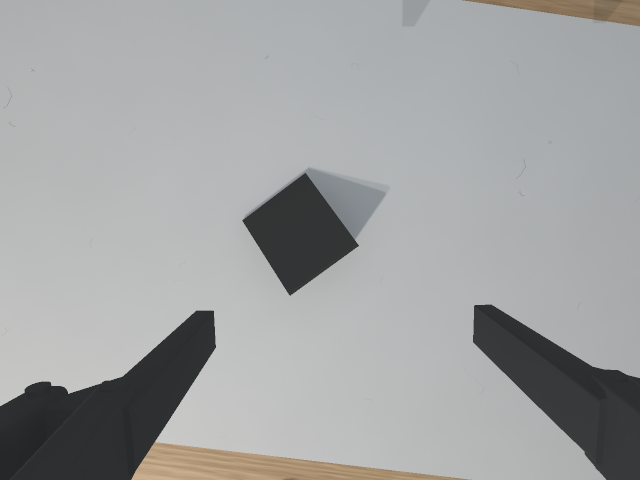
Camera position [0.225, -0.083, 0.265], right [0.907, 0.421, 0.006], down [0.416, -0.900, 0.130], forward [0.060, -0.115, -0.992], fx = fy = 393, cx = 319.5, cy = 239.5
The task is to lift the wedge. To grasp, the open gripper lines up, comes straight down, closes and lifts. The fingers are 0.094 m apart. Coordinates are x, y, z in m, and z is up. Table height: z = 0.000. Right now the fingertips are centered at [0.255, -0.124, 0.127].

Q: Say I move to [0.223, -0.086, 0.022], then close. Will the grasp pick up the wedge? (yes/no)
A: no
